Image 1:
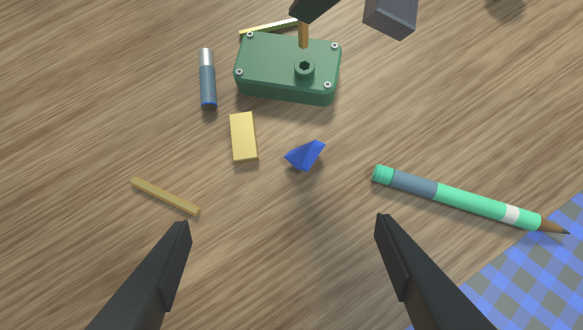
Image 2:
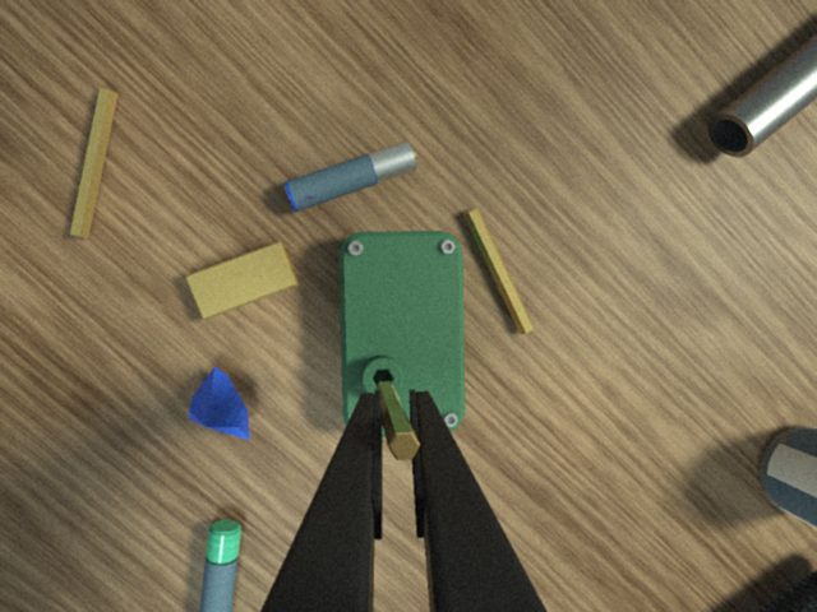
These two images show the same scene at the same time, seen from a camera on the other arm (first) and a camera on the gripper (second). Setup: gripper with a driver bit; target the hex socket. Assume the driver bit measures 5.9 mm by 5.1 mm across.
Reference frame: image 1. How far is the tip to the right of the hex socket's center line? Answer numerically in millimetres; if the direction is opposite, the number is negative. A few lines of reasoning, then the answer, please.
Tip at (303, 45), hex socket at (304, 65)
Gap along the axis ≈ 18.7 mm
Pushed straight in, it lands at (303, 66)
Its miss has a component of 0.9 px to the left
Scale that way ≈ 1.63 px/mm
Offset = 0.9 / 1.63 = 0.6 mm
So: -0.6
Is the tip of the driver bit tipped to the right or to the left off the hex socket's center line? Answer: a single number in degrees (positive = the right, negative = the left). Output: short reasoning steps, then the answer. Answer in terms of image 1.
Tip at (303, 45)
10 mm back along its center line: (303, 32)
If it were straight, that would be at (303, 32)
The difference has a component of 0.1 px to the left
At about 1.9 px/mm, that's 0.1 / 1.9 = 0.1 mm
Its rear end leans asin(0.1 / 10) = 1° that way, so its tip points to the right
So: 1
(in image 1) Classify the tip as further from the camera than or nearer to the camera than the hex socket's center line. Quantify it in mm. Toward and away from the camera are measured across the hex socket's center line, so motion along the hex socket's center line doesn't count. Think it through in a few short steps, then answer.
Tip at (303, 45), hex socket at (304, 65)
Gap along the axis ≈ 18.7 mm
Pushed straight in, it lands at (303, 66)
Its miss has a component of 0.6 px nearer to the camera
Scale that way ≈ 1.39 px/mm
Offset = 0.6 / 1.39 = 0.4 mm
So: 0.4 mm nearer
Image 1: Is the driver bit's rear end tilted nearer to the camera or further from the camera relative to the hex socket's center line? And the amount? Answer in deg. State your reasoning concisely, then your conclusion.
Tip at (303, 45)
10 mm back along its center line: (303, 32)
If it were straight, that would be at (303, 32)
The difference has a component of 0.2 px further from the camera
At about 1.55 px/mm, that's 0.2 / 1.55 = 0.1 mm
Its rear end leans asin(0.1 / 10) = 1° that way, so its tip points nearer to the camera
So: 1 degree further
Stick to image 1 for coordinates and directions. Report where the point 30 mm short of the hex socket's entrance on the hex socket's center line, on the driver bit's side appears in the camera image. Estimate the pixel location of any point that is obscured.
(304, 30)
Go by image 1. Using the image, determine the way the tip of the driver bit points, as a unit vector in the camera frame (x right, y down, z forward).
[0.04, 0.33, 0.94]
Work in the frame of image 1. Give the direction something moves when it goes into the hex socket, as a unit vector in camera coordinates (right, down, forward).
[0.04, 0.32, 0.95]
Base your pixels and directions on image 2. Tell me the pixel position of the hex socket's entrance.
(382, 378)
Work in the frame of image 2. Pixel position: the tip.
(384, 390)
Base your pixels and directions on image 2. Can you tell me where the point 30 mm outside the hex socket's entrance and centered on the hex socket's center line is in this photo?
(389, 402)
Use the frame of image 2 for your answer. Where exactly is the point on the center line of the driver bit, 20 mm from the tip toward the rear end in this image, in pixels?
(390, 408)
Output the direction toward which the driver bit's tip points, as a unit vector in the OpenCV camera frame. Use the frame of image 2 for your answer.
[-0.12, -0.05, 0.99]
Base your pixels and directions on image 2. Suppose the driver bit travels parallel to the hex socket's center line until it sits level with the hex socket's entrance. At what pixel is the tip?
(380, 377)
